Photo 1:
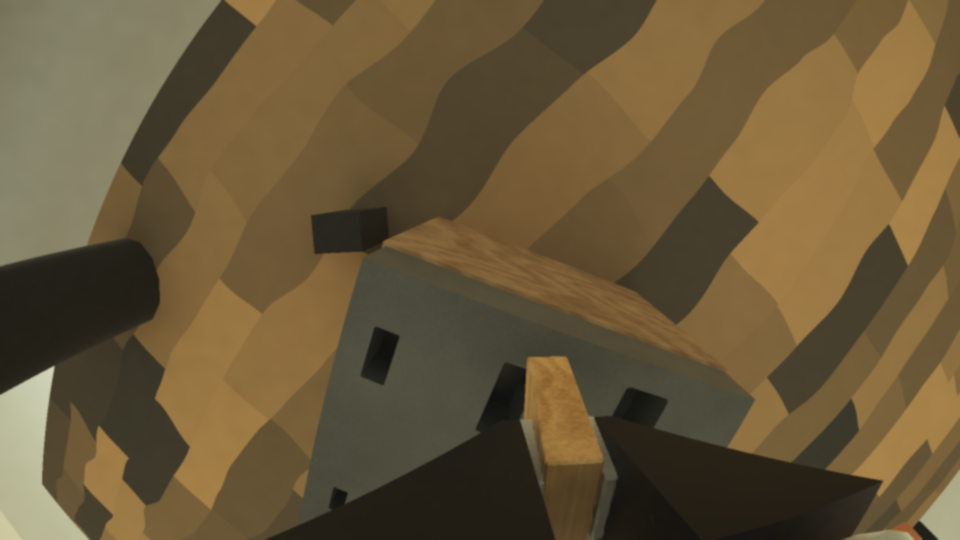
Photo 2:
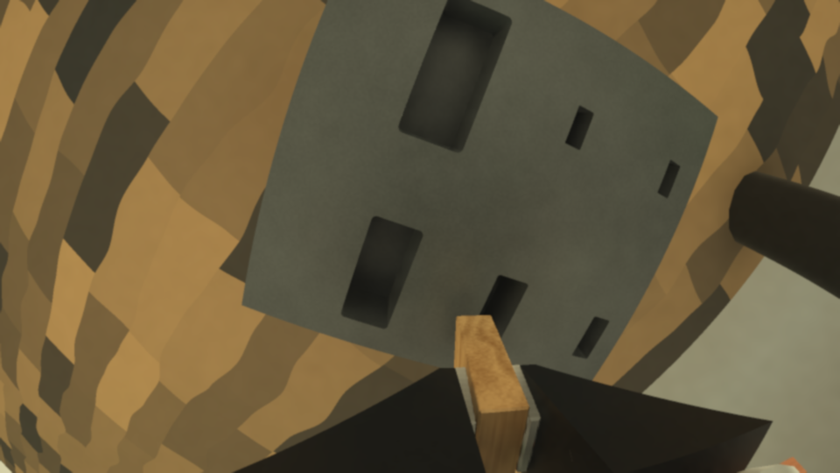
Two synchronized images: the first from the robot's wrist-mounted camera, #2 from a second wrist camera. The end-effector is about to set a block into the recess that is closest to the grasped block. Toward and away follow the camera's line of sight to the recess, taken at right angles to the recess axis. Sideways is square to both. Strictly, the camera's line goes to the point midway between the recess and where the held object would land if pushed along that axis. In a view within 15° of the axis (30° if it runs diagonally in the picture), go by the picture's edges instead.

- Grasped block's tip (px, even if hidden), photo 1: (544, 396)
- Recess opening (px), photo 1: (506, 403)
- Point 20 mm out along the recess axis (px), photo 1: (507, 443)
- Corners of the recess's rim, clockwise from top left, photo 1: (504, 361), (540, 374), (508, 441), (474, 430)
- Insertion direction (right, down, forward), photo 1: [0.05, -0.19, 0.98]
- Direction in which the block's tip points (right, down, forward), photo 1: [0.02, -0.25, 0.97]
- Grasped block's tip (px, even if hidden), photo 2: (471, 349)
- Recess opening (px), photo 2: (497, 312)
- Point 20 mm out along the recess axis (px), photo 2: (515, 350)
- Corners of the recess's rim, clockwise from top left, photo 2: (498, 274), (529, 284), (496, 346), (467, 339)
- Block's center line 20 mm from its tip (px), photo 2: (482, 392)
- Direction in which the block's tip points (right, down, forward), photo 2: [-0.02, -0.25, 0.97]
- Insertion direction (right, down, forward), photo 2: [-0.05, -0.31, 0.95]
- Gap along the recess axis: 9 mm
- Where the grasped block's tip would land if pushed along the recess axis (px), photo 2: (466, 333)
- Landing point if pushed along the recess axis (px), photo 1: (541, 381)
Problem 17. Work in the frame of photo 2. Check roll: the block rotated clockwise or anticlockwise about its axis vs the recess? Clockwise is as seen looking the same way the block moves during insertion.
Anticlockwise
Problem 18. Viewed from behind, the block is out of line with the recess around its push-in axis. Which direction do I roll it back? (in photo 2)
Clockwise
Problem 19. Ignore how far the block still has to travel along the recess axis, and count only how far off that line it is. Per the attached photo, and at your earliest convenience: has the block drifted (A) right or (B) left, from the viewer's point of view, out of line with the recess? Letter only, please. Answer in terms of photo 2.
B
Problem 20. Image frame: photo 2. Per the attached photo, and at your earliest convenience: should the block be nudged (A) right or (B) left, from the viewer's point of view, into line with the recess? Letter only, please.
A
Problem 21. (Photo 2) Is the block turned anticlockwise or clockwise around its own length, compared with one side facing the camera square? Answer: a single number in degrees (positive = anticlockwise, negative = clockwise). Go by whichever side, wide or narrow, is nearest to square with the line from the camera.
-16
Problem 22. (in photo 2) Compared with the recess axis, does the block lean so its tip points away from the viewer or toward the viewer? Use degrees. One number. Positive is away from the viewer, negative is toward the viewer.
4
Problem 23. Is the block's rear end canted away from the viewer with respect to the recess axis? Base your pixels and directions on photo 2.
No
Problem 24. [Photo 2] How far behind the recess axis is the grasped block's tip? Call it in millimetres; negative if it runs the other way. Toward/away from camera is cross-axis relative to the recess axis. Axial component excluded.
3
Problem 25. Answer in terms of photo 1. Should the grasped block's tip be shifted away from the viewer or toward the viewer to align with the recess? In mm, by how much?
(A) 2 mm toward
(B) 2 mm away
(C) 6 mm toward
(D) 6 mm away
D
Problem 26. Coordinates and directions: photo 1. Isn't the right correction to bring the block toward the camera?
No
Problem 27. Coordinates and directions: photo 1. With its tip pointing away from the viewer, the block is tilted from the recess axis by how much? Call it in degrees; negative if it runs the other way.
-4
